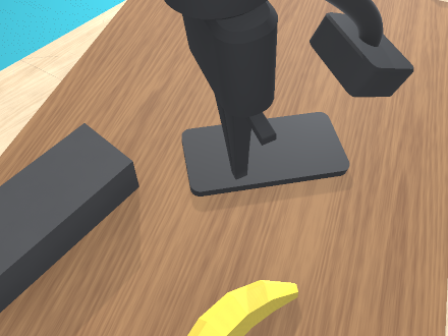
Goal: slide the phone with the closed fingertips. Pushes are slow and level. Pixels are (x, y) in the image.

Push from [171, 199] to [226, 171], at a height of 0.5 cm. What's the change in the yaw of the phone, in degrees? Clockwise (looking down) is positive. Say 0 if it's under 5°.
0
